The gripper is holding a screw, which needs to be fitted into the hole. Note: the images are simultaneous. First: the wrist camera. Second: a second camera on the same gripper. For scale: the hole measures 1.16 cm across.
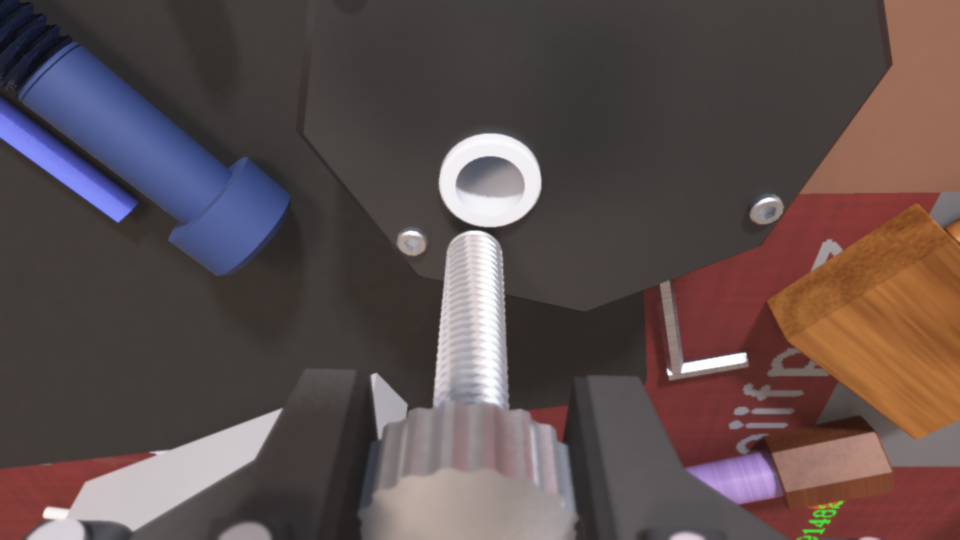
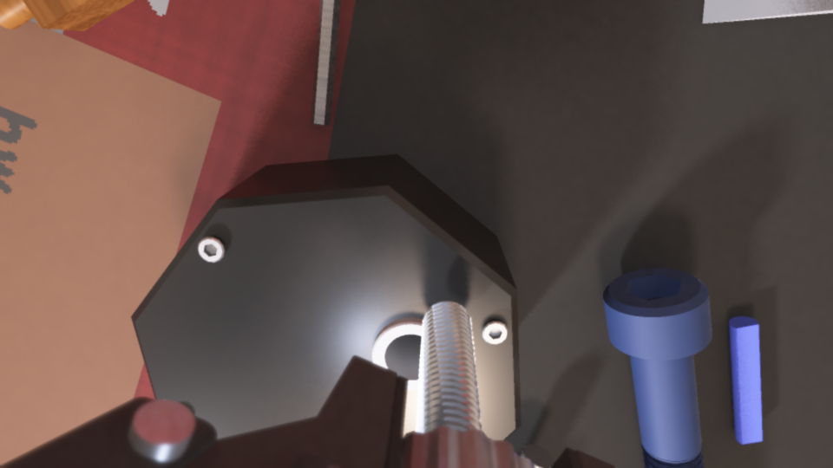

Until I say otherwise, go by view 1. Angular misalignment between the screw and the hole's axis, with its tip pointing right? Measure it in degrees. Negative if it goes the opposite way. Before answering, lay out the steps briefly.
Tip at [474, 252]
50 mm back along its center line: [468, 515]
If it were straight, that would be at [466, 527]
The difference has a component of 1.8 px right
At about 9.01 px/mm, that's 1.8 / 9.01 = 0.2 mm
Its rear end leans asin(0.2 / 50) = 0° that way
=> 0
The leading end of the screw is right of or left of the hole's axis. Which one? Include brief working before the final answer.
Tip at [474, 252], hole at [490, 186]
Gap along the axis ≈ 2.0 mm
Pushed straight in, it lands at [474, 246]
Its miss has a component of 14.5 px left
Scale that way ≈ 5.81 px/mm
Offset = 14.5 / 5.81 = 2.5 mm
=> Left
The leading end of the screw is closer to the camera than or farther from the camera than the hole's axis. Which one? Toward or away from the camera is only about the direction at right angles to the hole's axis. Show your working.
View 1: tip at [474, 252], hole at [490, 186]
View 2: tip at [446, 320], hole at [411, 357]
Let g be the gap along the axis, d the offset away from view 1's camera, and s the offset to the right in view 1
s ≈ -2.5 mm
In view 1 it looks 11.5 mm out along the axis: 0.53 g + 0.85 d + 0.02 s = 11.5
In view 2 it looks -7.8 mm out along the axis: 0.54 g - 0.78 d - 0.32 s = -7.8
Solving: g = 1.9 mm, d = 12.4 mm
=> Farther
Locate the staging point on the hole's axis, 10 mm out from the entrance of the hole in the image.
[490, 221]
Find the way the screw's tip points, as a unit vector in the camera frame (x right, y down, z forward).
[0.01, -0.59, 0.80]
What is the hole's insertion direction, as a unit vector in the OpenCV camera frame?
[0.02, -0.63, 0.77]
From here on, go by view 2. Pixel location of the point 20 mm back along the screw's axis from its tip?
[448, 381]
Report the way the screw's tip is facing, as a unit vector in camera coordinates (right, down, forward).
[0.05, -0.36, 0.93]
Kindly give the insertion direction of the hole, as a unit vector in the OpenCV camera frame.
[0.03, -0.32, 0.95]
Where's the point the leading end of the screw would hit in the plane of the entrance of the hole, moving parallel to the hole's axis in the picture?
[446, 316]
